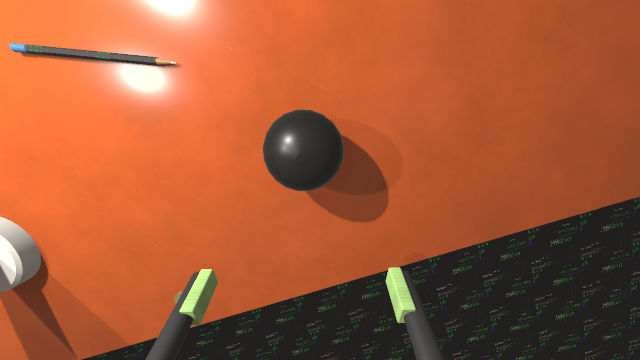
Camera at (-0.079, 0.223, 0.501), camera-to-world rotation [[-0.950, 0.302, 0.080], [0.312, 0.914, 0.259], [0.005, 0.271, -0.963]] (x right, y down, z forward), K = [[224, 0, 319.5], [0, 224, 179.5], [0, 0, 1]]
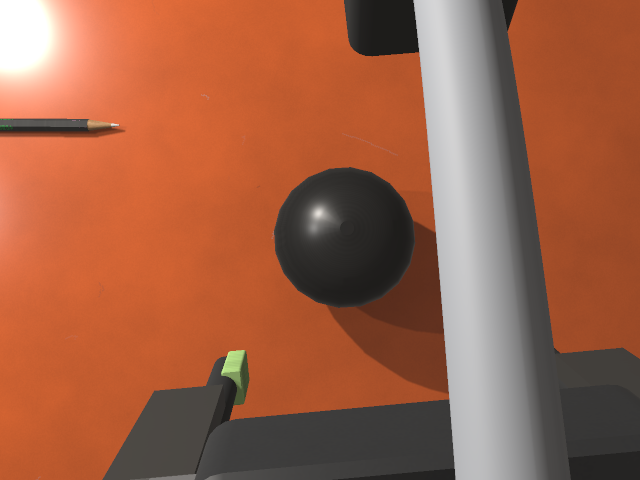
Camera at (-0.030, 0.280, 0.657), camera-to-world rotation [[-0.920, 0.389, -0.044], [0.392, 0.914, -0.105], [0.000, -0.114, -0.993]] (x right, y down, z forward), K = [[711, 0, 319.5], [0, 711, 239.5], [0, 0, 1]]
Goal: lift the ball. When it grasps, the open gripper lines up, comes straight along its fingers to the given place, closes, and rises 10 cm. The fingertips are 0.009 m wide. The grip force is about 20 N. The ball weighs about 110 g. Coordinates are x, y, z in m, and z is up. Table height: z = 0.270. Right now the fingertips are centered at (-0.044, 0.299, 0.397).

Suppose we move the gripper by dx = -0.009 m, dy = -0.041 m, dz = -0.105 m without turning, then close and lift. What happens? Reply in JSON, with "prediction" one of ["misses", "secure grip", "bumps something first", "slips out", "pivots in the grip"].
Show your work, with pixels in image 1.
Open fingertips: (254, 162) and (353, 161)
Their height above the table: 0.022 m
Way in: clear.
The fingers overlap it by 0.042 m from their tips.
Width at the pads: 0.065 m
Once gripped, the pads press on it about 20° from head-on.
Weight: about 110 g
Center of mass: (303, 151)
The pads can hold that.
Answer: {"prediction": "secure grip"}
